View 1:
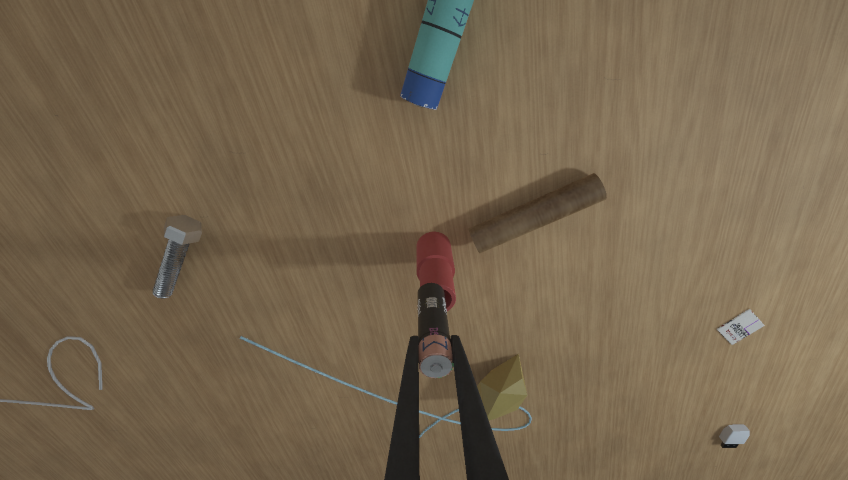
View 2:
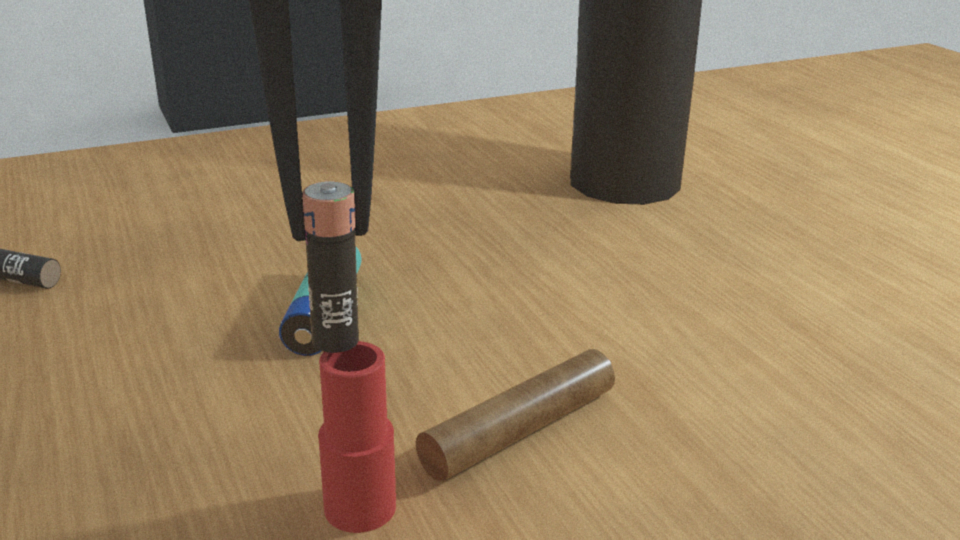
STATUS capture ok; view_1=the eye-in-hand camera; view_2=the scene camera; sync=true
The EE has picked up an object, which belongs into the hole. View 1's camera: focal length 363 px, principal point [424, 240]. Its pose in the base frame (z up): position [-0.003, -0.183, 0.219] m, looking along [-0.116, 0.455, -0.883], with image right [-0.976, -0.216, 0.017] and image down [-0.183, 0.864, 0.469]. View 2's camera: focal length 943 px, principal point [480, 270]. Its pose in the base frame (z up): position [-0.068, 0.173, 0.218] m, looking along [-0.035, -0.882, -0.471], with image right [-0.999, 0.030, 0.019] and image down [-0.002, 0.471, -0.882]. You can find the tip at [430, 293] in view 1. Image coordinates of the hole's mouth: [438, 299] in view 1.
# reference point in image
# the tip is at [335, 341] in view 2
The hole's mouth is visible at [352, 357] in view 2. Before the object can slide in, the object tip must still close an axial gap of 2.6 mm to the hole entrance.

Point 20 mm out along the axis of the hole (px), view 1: [440, 324]
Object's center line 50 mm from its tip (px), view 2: [328, 190]
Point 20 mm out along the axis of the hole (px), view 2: [349, 300]
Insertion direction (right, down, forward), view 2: [-0.02, 0.88, 0.47]
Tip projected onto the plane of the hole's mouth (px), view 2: [336, 348]
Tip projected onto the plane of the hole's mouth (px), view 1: [430, 290]
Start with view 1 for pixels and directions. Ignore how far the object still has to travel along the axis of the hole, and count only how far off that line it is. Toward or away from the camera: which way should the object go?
Away from the camera
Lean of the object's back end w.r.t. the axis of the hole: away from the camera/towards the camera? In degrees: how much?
0°
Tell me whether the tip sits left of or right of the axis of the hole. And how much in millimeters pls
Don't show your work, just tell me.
Left, 3.7 mm
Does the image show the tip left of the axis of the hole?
Yes
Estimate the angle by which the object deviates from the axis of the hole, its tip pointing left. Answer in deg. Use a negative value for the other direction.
1
